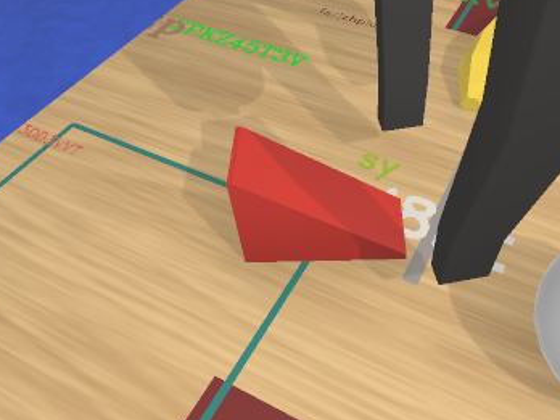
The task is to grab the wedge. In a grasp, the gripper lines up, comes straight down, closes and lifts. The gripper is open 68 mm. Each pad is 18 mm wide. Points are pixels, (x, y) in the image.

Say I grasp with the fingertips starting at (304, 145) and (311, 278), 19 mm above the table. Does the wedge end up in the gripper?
Yes.
